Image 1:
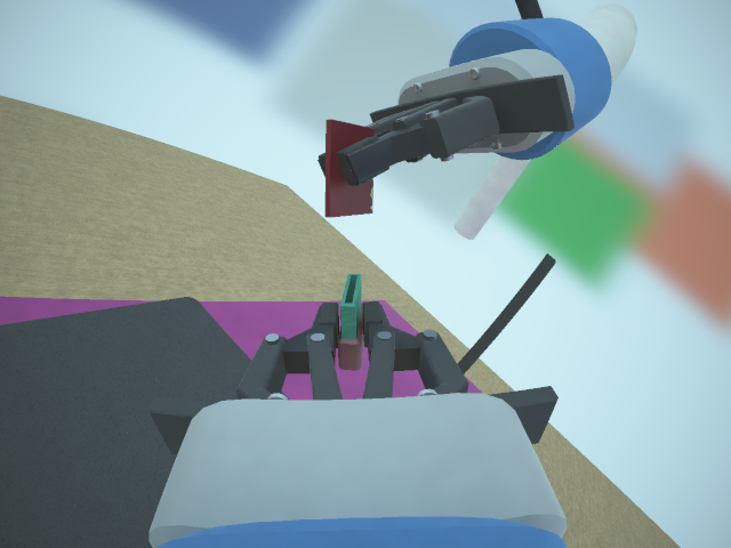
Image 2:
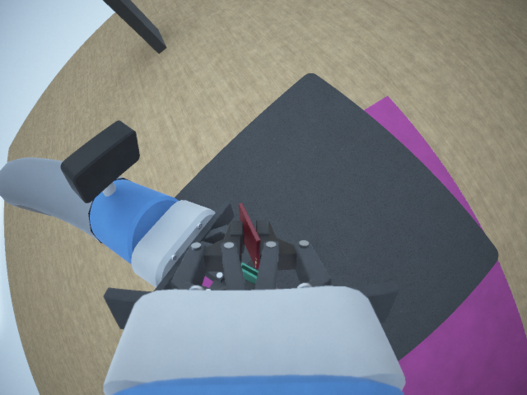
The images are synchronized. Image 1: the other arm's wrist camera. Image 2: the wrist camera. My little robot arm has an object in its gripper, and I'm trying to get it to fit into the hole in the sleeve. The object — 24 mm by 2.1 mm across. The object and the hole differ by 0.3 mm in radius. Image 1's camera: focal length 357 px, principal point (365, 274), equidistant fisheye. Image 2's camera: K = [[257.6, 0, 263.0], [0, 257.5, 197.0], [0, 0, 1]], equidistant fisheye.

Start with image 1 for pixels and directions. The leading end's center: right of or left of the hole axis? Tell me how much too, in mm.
0 mm

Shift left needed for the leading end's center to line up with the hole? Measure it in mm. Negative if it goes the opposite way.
0

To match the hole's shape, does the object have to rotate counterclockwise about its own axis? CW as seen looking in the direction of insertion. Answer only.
Yes

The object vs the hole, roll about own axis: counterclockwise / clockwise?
Clockwise

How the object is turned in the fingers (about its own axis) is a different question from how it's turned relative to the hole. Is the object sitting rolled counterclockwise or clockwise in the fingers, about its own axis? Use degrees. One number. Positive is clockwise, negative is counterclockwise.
-21

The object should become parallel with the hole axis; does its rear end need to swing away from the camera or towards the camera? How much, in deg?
Towards, 9 degrees

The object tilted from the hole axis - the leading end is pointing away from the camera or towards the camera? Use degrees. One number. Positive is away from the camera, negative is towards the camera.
-9
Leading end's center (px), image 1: (350, 215)
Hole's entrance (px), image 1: (351, 288)
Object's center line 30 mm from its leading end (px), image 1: (351, 129)
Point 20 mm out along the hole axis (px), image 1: (350, 237)
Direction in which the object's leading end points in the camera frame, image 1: [-0.01, 0.97, 0.24]
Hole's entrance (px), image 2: (256, 273)
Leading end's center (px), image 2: (249, 251)
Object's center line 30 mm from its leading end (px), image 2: (249, 223)
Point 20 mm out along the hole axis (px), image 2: (252, 258)
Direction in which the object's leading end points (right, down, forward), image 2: [-0.03, 0.64, 0.77]
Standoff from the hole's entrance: 28 mm
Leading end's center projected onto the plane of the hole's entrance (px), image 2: (255, 274)
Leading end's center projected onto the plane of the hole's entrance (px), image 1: (352, 288)

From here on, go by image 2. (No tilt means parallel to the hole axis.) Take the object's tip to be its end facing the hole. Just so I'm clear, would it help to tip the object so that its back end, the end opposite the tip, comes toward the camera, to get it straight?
No
